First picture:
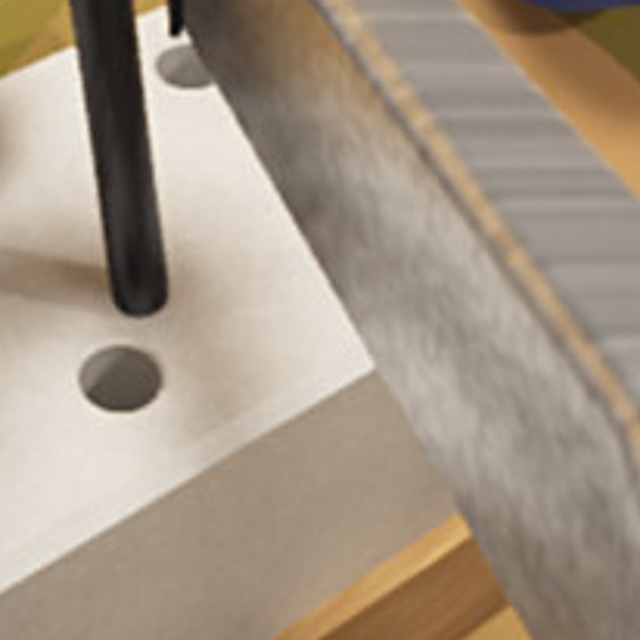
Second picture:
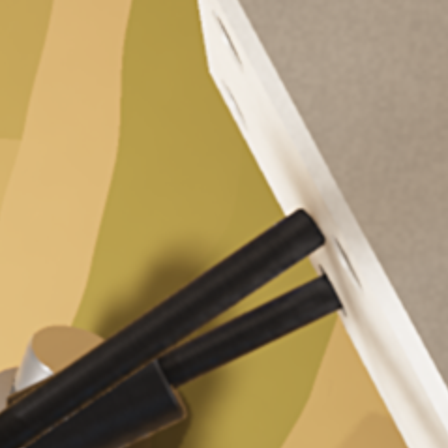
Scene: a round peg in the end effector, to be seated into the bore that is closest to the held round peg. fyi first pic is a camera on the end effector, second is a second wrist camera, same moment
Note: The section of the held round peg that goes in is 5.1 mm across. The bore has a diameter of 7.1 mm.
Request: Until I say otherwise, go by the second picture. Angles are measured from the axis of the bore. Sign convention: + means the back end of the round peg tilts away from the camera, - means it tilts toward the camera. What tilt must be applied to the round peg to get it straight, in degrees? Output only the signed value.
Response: +2
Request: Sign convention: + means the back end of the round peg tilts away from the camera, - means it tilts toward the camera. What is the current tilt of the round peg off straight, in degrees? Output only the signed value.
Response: -2
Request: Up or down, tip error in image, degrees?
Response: Up 8°
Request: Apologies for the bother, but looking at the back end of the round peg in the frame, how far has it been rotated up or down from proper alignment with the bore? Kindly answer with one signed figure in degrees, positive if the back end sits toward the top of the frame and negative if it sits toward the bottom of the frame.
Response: -8°
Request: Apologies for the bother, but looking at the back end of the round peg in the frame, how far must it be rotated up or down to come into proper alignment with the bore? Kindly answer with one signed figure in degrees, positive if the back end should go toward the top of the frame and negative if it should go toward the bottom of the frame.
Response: +8°
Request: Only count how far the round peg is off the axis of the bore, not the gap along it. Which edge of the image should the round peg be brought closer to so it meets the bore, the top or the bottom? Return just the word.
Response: bottom
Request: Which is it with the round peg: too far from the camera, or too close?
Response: Too far from the camera, 6.3 mm.
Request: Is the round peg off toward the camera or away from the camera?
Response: away from the camera
